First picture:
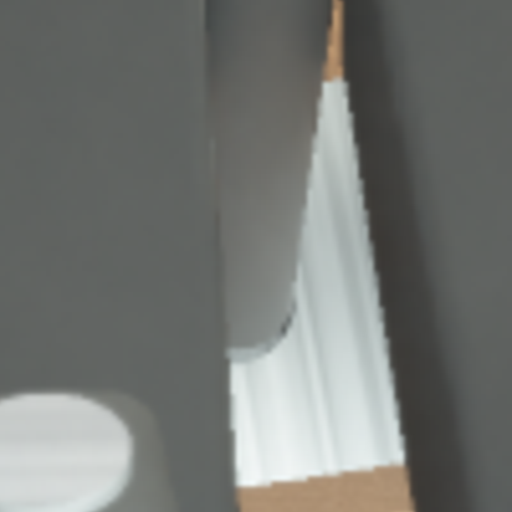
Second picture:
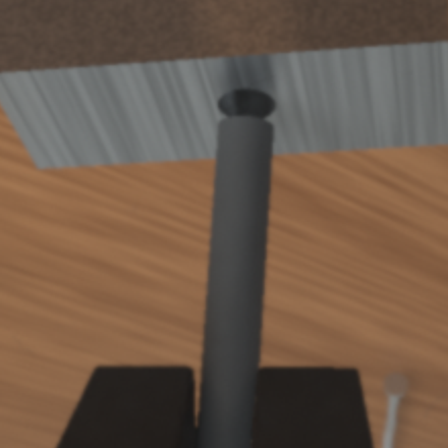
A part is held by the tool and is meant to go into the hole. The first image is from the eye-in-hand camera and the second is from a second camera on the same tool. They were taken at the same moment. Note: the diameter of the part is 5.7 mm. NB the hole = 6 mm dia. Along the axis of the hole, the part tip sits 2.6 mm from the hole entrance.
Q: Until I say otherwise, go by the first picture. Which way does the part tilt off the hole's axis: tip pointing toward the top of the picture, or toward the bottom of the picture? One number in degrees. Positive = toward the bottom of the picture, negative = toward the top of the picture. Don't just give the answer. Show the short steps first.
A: Tip at (235, 291)
20 mm back along its center line: (254, 108)
If it were straight, that would be at (239, 200)
The difference has a component of 95.1 px toward the top of the picture
At about 23.28 px/mm, that's 95.1 / 23.28 = 4.1 mm
Its rear end leans asin(4.1 / 20) = 12° that way, so its tip points toward the bottom of the picture
Answer: +12
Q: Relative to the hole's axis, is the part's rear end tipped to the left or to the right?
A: Right
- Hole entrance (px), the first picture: (234, 299)
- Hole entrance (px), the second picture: (246, 105)
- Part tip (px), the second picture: (246, 126)
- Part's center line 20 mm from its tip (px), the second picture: (233, 318)
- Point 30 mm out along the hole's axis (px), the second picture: (238, 377)
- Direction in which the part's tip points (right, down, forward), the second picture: [0.06, -0.97, 0.22]
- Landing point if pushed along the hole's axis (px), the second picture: (246, 104)
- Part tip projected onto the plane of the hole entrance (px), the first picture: (234, 301)
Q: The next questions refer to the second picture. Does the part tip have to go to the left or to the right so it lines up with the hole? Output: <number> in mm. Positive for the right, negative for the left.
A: 0.0
